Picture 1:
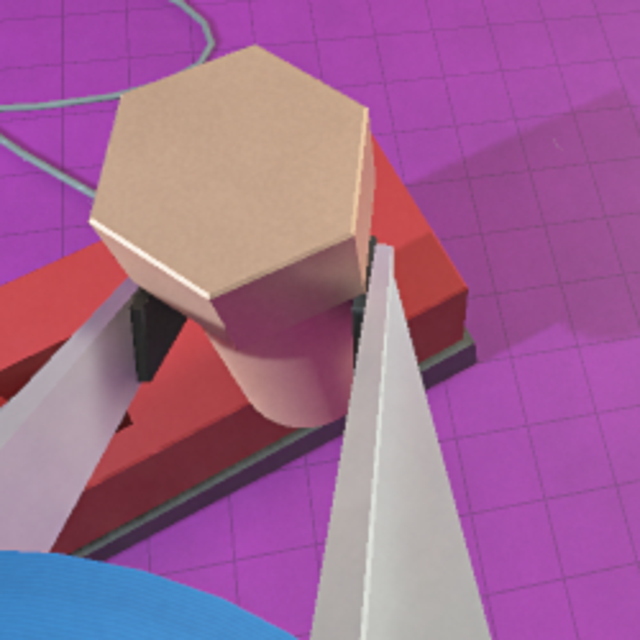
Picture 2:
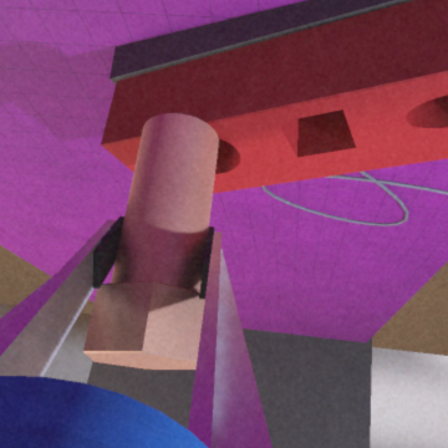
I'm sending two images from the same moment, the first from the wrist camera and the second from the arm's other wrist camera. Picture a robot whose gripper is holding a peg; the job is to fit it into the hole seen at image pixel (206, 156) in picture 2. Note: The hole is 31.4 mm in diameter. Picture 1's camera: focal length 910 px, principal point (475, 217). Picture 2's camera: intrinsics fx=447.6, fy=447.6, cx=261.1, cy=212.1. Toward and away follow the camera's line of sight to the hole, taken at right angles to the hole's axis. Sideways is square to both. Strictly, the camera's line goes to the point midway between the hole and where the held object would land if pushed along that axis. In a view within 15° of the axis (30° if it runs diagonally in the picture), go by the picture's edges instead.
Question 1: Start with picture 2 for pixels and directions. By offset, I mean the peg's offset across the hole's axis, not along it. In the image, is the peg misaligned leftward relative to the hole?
Yes
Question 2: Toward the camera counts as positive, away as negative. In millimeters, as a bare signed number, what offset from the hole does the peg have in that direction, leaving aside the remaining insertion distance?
16.0
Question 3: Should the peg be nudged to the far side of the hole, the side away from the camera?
Yes
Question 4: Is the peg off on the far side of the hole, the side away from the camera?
No
